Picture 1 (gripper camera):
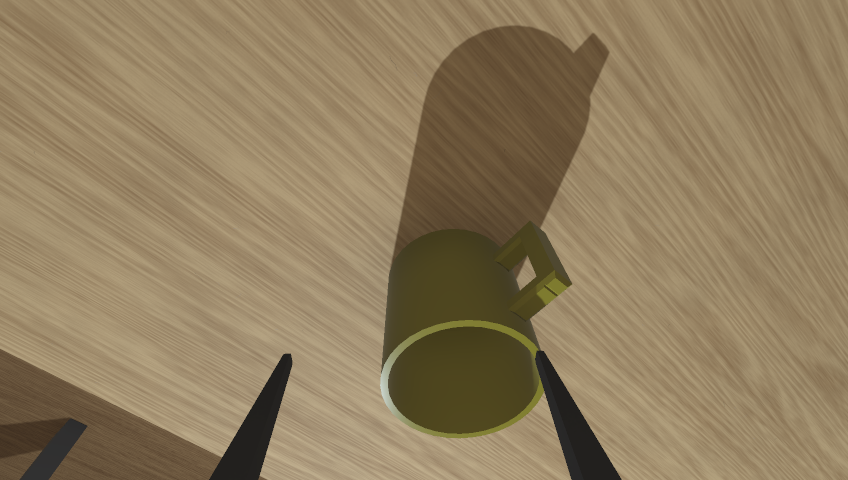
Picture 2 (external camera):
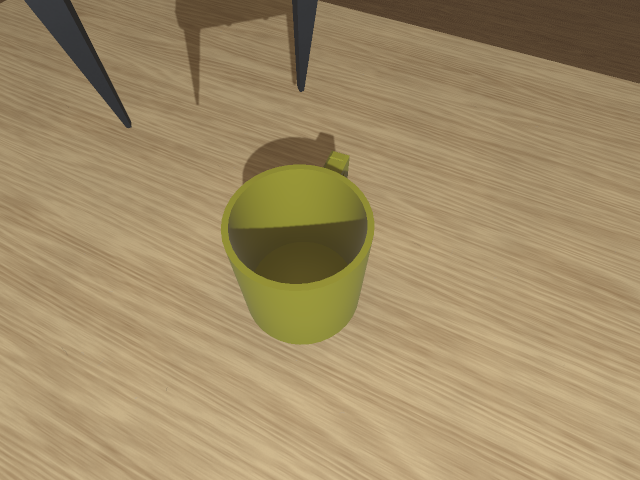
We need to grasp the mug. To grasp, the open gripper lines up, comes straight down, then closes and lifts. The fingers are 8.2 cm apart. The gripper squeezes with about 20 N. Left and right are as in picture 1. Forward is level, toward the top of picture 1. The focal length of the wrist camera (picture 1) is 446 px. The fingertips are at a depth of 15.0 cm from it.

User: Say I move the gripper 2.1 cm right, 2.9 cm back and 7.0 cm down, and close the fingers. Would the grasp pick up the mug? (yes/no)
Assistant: yes

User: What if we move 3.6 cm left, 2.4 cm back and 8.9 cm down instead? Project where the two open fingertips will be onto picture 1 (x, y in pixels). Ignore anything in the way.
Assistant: [269, 270] and [424, 269]

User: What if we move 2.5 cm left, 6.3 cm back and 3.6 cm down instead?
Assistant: [276, 401] and [449, 398]
